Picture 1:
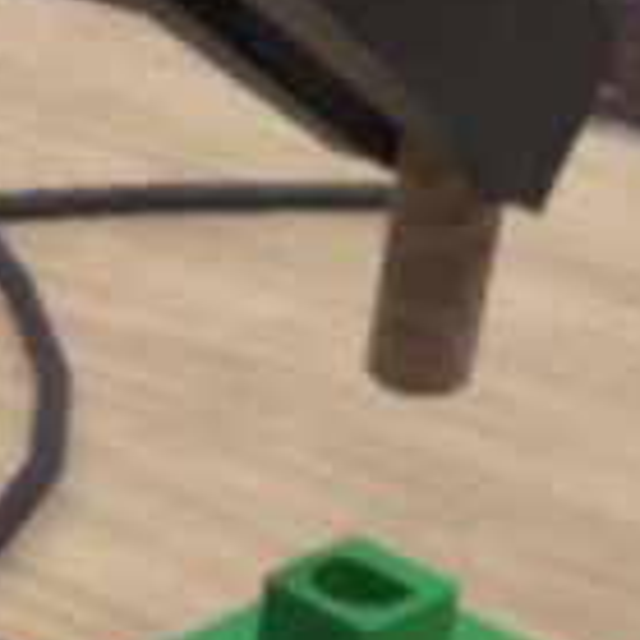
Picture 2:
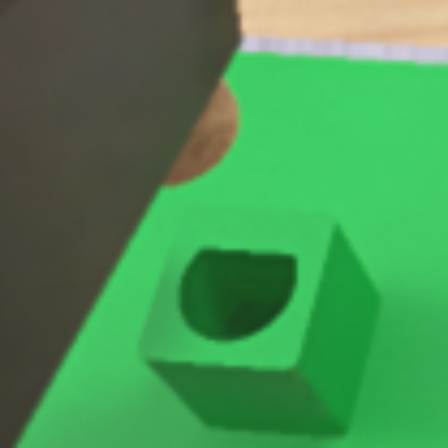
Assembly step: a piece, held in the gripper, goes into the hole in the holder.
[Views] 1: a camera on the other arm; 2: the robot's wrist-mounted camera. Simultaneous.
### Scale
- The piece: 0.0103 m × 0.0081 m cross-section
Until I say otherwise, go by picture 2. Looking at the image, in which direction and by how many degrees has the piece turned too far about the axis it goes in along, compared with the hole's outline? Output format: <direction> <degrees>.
counterclockwise 4.7
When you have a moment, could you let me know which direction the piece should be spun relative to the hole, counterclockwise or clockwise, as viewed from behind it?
Clockwise
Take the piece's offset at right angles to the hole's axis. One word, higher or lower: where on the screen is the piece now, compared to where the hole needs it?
higher
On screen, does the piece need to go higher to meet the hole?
No
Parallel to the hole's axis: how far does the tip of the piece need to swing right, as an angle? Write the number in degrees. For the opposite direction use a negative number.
0.3
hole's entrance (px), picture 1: (362, 581)
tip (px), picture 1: (416, 379)
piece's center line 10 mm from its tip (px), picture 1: (434, 278)
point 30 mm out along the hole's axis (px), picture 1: (403, 292)
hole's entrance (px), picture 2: (238, 283)
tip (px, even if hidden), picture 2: (178, 135)
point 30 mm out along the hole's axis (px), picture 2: (124, 132)
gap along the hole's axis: 19.9 mm
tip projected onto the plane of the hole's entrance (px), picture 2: (247, 233)
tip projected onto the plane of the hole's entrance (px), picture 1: (388, 564)
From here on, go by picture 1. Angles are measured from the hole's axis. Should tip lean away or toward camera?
away
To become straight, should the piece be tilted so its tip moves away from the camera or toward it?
It should be tilted so its tip moves away from the camera.
